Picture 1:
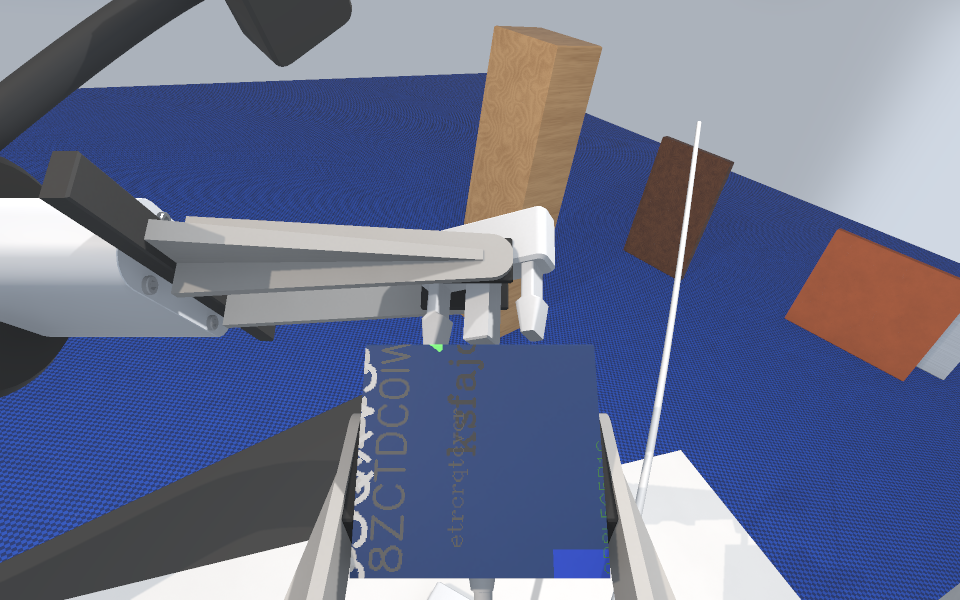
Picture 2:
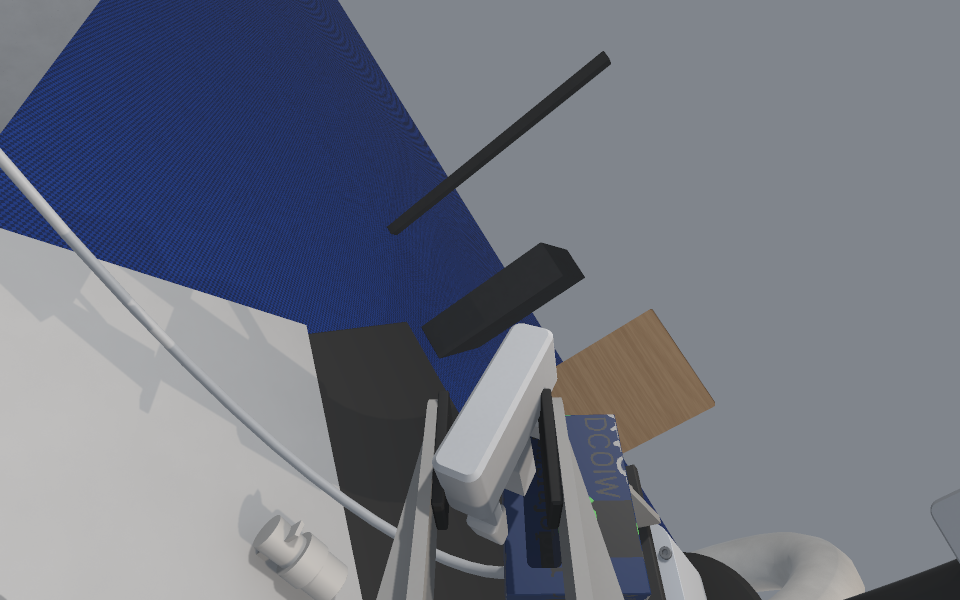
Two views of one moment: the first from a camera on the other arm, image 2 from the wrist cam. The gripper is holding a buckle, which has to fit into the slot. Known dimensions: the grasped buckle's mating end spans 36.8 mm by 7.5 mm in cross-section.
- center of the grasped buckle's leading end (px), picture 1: (481, 343)
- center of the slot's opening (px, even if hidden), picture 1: (481, 367)
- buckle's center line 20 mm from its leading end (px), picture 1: (484, 278)
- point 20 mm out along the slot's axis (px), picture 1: (481, 293)
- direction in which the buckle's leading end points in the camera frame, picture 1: [-0.04, 0.90, -0.44]
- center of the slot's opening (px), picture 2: (538, 492)
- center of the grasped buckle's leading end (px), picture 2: (517, 479)
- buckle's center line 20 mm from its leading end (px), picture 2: (507, 436)
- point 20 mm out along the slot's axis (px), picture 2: (542, 455)
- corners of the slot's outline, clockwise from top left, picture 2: (519, 430), (548, 429), (562, 567), (527, 568)
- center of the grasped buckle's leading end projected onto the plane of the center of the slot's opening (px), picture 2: (516, 493)
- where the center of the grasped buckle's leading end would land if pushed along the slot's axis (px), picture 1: (481, 372)
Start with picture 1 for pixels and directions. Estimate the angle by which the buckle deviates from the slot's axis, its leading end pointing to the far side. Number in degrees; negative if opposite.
-7.3
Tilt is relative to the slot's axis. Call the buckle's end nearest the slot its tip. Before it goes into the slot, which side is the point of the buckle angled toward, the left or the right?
It's angled toward the left.
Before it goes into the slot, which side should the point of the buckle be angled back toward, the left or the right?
It should be angled back toward the right.
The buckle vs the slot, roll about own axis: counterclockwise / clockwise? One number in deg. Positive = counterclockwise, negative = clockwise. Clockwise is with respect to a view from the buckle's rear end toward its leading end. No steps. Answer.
-27.0
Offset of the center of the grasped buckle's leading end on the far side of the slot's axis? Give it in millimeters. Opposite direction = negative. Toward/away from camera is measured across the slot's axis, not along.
6
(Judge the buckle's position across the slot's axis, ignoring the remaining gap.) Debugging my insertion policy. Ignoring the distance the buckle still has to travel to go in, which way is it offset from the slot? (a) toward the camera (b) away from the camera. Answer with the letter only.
b
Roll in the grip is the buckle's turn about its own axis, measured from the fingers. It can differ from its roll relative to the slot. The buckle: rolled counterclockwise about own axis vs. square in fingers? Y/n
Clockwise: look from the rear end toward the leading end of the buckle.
no
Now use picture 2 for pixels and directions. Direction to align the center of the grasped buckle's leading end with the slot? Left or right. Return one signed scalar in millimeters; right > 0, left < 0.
6
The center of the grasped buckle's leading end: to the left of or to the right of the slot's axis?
left
